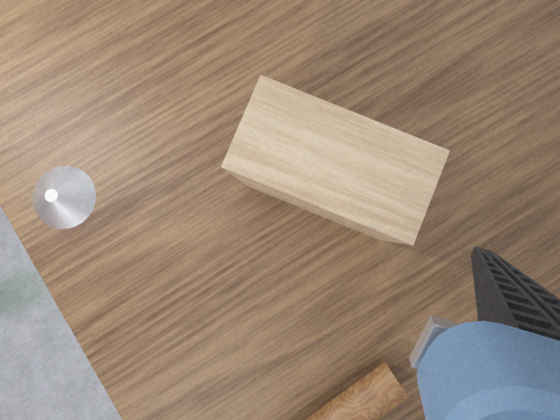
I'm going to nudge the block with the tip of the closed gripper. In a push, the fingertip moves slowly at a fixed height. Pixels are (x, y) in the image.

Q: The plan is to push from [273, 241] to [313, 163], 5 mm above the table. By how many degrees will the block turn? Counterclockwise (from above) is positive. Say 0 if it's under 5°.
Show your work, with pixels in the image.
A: In the image, it goes mostly up.
The center of mass is at [329, 171]. Projected to the push's height, it's at [326, 178].
The push's line passes left of the center of mass.
Pushing up, left of the center of mass, turns it clockwise.
Answer: -23
